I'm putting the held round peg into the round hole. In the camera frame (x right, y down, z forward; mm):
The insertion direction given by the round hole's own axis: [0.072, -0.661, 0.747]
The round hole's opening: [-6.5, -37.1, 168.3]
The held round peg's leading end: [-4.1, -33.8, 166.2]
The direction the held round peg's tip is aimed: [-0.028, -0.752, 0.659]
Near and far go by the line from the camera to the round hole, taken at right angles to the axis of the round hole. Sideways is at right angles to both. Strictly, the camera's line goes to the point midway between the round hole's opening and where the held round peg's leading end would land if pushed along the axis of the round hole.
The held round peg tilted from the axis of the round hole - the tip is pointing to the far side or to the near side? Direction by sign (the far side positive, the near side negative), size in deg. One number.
-6
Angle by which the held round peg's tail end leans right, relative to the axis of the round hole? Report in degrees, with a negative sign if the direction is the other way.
7
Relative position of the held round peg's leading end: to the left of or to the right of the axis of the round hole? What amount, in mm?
3 mm right
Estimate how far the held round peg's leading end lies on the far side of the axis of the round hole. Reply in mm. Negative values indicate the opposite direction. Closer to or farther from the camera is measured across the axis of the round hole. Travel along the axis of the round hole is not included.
1
